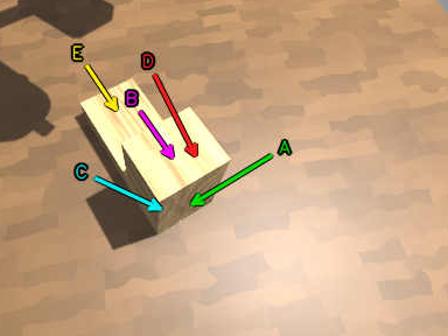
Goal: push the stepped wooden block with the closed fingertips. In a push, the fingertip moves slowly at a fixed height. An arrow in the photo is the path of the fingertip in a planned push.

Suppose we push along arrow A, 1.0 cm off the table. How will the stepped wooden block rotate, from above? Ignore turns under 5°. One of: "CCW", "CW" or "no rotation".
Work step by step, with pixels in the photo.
The push goes from [270, 156] to [192, 203].
In the photo, it goes mostly left.
The center of mass is at [157, 159]. Projected to the push's height, it's at [157, 169].
The push's line passes below the center of mass.
Pushing left, below the center of mass, turns it clockwise.
Answer: CW
